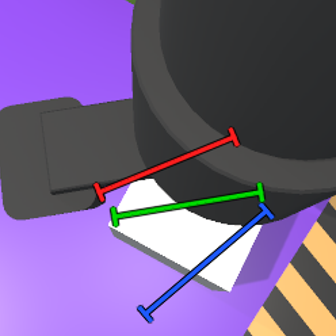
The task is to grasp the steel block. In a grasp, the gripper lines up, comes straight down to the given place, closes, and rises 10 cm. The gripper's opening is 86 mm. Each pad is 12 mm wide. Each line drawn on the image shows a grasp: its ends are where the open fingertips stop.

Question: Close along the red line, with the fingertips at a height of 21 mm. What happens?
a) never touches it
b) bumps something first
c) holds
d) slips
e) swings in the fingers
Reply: d
